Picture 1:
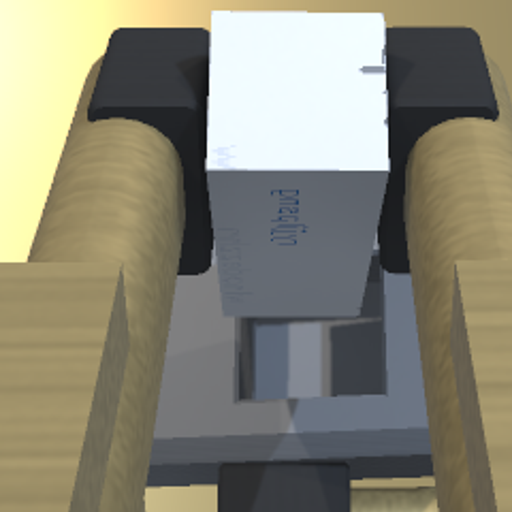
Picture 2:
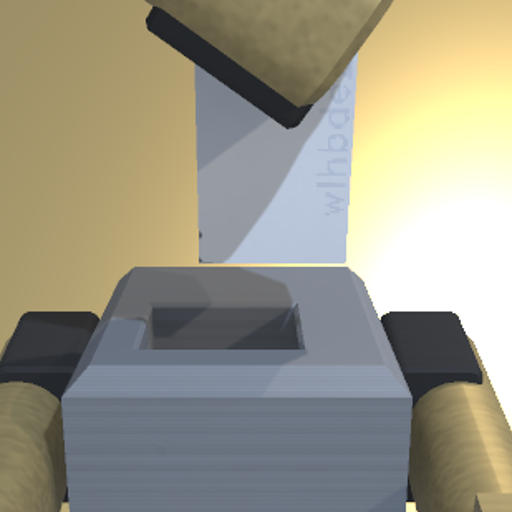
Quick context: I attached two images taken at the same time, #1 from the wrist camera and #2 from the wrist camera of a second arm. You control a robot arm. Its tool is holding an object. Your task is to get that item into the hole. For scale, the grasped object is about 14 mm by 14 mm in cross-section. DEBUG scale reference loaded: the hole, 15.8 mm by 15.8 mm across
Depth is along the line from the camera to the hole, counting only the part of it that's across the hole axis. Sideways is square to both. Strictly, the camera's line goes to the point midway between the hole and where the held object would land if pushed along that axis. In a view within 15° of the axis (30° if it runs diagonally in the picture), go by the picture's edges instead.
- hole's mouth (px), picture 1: [309, 325]
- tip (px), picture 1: [291, 253]
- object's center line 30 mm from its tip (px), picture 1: [296, 131]
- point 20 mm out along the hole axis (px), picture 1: [278, 266]
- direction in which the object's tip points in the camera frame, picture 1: [-0.05, 0.42, 0.91]
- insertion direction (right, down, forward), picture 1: [0.12, 0.41, 0.90]
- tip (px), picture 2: [271, 235]
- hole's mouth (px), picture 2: [220, 324]
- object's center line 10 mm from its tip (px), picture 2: [272, 138]
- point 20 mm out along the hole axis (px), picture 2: [218, 126]
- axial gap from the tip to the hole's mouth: 9 mm
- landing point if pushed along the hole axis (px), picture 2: [270, 322]
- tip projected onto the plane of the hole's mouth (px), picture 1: [304, 280]
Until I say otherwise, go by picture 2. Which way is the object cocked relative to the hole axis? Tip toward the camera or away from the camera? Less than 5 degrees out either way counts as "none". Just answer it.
away
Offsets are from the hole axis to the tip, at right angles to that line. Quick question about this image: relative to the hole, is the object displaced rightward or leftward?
It's displaced rightward.
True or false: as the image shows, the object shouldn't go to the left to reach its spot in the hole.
False
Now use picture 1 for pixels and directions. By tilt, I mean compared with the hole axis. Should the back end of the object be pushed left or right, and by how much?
Left, 9°
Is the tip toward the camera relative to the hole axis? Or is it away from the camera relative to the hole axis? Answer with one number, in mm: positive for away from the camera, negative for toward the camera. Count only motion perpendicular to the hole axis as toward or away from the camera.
+5
